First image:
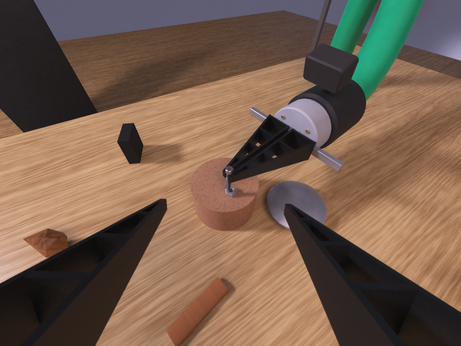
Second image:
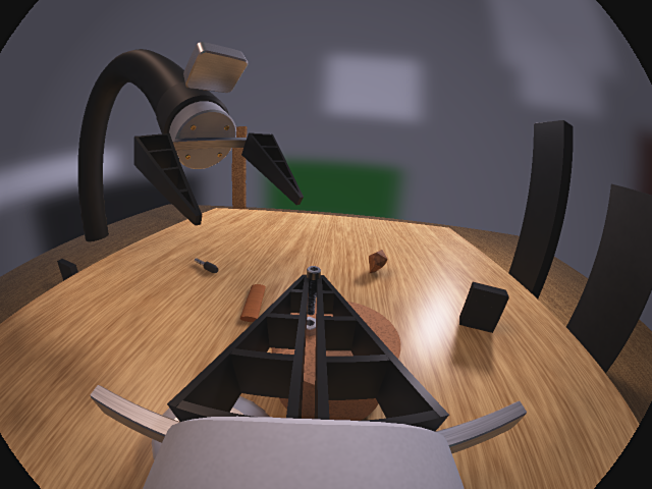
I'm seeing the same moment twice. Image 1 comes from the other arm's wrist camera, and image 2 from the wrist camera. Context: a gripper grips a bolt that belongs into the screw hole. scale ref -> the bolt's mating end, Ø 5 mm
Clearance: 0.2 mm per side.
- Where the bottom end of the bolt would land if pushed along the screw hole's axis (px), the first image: (228,191)
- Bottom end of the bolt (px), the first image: (228,189)
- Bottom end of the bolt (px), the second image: (310,312)
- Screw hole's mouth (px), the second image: (309,322)
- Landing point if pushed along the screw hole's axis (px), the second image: (310,318)
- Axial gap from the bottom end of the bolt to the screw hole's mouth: 4.7 mm
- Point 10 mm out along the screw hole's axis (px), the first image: (231,184)
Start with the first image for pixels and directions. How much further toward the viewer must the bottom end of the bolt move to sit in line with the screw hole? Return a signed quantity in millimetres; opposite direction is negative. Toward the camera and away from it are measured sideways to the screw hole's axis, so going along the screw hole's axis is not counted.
-2.1
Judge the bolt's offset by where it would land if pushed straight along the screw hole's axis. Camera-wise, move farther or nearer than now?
Farther
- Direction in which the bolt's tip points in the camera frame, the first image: [-0.04, 0.68, 0.73]
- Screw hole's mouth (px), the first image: (230,190)
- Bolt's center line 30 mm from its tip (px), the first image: (229,169)
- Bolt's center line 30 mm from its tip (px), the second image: (313,270)
